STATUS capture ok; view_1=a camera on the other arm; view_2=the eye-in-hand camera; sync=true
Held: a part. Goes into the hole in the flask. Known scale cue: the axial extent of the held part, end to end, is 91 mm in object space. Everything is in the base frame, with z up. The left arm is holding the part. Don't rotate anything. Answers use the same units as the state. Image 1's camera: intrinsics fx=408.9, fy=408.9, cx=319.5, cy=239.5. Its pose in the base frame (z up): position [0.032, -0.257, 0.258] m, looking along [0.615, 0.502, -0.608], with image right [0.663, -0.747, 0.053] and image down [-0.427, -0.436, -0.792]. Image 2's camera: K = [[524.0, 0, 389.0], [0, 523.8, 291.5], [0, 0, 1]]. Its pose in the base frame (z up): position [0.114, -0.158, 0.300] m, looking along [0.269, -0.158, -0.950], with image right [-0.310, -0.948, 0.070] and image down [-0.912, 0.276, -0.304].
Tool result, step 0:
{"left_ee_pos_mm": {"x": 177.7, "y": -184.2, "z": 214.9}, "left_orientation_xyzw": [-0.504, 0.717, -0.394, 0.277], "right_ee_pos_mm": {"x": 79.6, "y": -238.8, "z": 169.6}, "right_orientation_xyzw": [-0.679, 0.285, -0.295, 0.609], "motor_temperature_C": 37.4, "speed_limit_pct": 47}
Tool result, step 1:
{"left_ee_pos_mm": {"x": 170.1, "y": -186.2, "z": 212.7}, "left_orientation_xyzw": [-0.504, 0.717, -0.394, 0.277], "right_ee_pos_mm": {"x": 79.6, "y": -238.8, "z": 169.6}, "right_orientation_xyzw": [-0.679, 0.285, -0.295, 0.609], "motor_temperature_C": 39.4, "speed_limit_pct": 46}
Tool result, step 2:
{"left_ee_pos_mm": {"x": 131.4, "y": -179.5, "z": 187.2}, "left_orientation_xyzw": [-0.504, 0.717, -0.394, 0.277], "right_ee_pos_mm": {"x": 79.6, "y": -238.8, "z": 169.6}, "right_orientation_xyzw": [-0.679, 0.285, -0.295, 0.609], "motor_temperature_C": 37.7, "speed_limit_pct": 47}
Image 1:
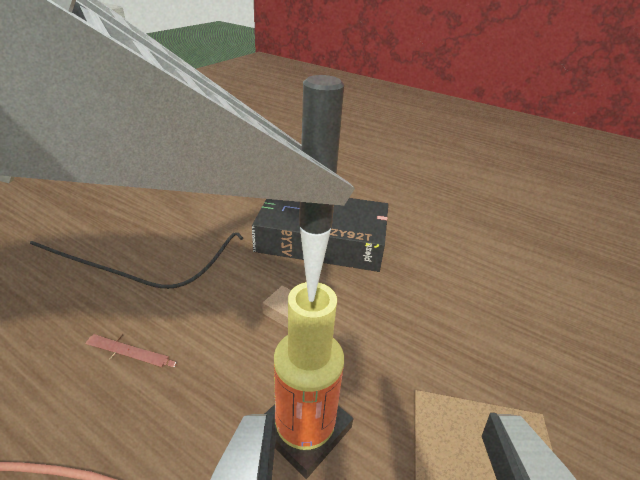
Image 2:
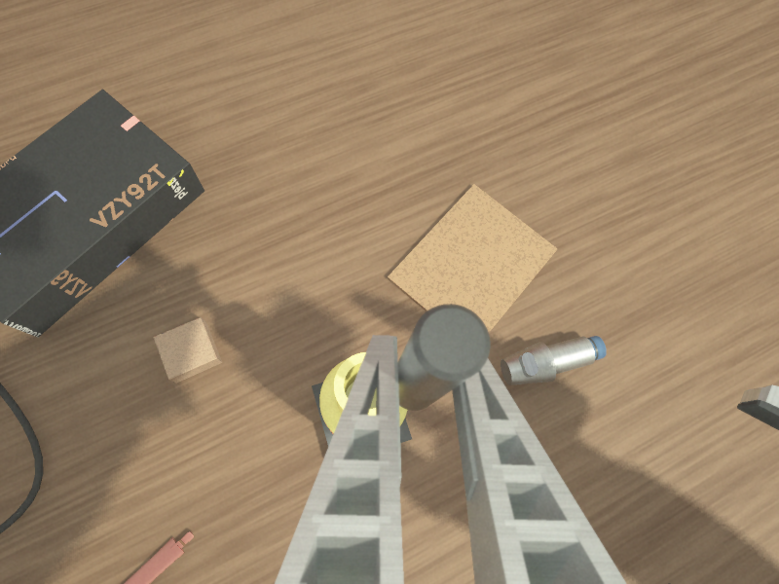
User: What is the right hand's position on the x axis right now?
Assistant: 79.6
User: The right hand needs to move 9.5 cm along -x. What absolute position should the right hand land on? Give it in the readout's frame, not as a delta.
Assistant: {"x": -15.4, "y": -238.8, "z": 169.6}
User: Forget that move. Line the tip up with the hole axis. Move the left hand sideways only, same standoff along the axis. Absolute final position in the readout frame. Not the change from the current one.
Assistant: {"x": 141.1, "y": -172.1, "z": 187.2}
